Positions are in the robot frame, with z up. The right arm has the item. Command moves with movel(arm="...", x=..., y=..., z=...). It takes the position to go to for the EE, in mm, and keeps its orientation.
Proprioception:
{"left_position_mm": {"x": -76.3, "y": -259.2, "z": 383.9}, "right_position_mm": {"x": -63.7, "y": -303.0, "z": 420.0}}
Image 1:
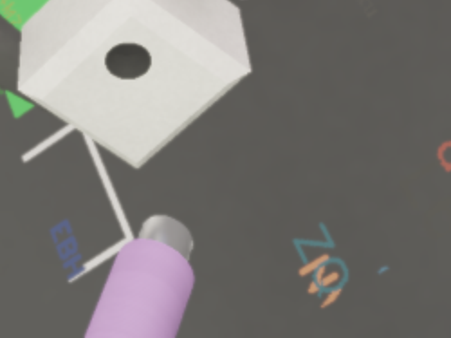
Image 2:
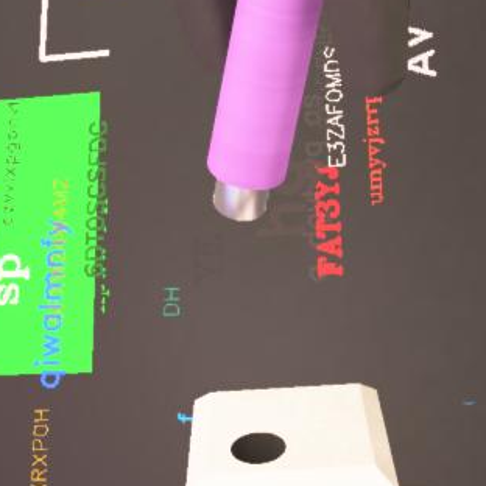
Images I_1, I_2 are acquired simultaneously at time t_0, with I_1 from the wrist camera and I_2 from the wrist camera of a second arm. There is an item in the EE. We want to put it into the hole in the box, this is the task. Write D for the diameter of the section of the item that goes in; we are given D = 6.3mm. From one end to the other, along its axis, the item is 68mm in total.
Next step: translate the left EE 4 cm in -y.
movel(arm="left", x=-76.3, y=-299.2, z=383.9)
